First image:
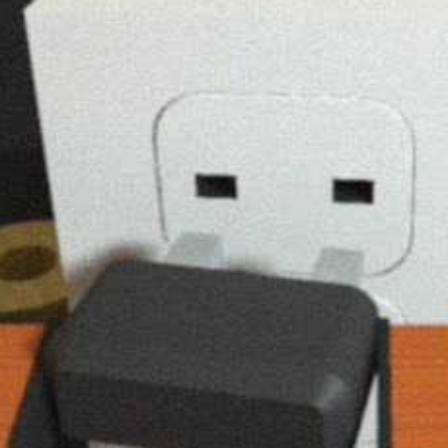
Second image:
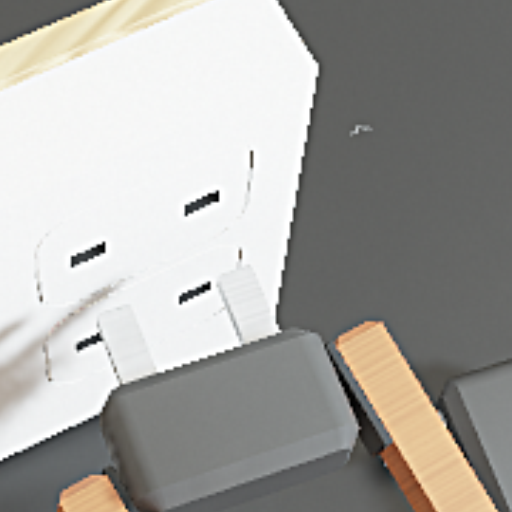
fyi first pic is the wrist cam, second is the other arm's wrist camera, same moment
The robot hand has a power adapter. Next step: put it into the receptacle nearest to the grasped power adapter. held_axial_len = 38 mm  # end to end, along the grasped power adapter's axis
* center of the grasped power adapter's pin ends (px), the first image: (273, 250)
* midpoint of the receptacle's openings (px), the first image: (284, 189)
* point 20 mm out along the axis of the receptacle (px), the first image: (265, 259)
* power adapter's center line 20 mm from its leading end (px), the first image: (233, 330)
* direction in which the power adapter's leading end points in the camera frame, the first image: [0.19, -0.43, 0.88]
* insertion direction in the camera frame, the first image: [0.06, -0.44, 0.90]
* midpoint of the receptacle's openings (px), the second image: (144, 229)
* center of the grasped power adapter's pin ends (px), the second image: (173, 293)
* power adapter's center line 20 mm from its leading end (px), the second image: (214, 394)
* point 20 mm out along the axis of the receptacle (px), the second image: (199, 323)
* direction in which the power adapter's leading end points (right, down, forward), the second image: [-0.34, -0.87, 0.34]
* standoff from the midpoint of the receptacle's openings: 11.2 mm
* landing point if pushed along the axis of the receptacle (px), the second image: (143, 240)
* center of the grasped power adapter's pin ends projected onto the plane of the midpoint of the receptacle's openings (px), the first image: (283, 211)
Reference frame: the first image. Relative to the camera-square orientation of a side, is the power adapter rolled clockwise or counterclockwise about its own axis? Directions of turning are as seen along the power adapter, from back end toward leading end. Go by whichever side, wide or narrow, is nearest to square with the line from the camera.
counterclockwise
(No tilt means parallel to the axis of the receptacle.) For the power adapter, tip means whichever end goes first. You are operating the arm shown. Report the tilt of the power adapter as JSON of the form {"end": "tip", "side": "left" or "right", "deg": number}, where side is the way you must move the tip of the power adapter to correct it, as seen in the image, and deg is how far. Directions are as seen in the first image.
{"end": "tip", "side": "left", "deg": 7}
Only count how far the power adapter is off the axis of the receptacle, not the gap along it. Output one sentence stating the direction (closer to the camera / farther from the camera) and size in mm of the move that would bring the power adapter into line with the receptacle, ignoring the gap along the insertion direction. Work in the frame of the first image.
Move it 4.2 mm closer to the camera.
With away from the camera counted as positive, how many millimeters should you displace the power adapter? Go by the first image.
-4.2 mm
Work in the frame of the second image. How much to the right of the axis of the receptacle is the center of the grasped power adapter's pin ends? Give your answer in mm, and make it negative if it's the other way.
-1.2
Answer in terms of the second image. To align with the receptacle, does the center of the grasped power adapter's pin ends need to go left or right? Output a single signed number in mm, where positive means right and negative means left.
+1.2
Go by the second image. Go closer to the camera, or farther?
Closer.
